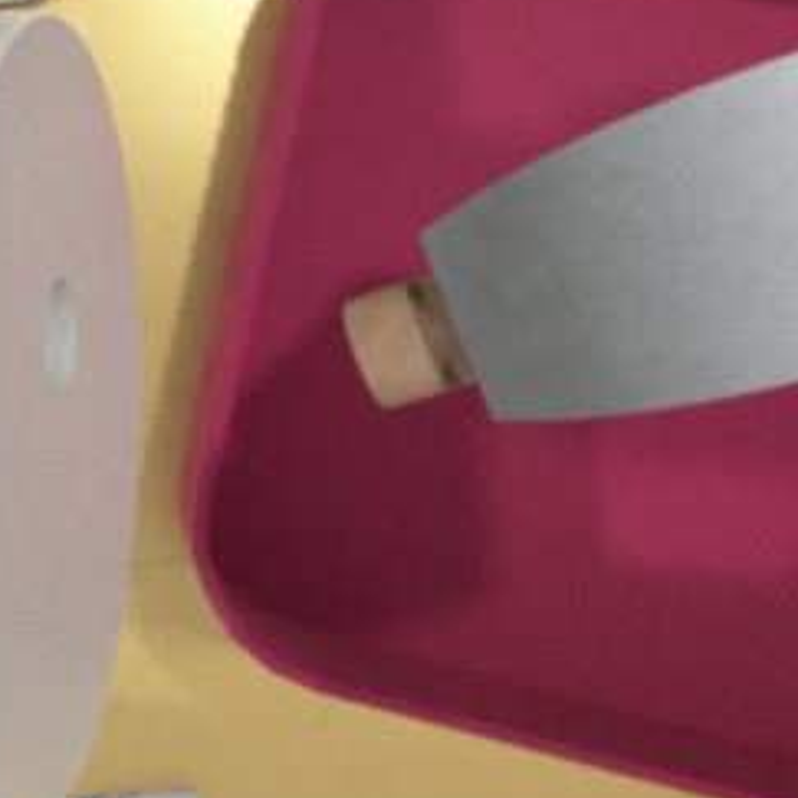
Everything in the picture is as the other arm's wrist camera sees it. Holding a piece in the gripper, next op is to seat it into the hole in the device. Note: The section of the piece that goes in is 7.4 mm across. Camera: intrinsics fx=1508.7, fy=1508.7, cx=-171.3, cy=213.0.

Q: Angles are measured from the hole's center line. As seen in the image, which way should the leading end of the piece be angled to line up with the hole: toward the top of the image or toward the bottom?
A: top
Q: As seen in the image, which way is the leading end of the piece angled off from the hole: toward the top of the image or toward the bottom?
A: bottom
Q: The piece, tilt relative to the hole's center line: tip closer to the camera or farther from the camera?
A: Farther
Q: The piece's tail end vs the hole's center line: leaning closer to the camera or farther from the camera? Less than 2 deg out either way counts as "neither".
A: Closer
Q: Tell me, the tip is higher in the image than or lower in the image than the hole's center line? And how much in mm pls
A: 0.6 mm lower
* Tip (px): (364, 355)
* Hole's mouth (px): (61, 338)
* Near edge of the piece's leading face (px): (355, 357)
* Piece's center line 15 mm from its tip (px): (602, 279)
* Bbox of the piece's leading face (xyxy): [341, 303, 386, 409]
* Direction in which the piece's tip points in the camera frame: [-0.83, 0.36, 0.43]
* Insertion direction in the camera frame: [-0.92, 0.00, 0.39]
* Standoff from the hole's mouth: 19.7 mm
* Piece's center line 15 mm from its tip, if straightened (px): (619, 363)
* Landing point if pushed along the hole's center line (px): (72, 346)
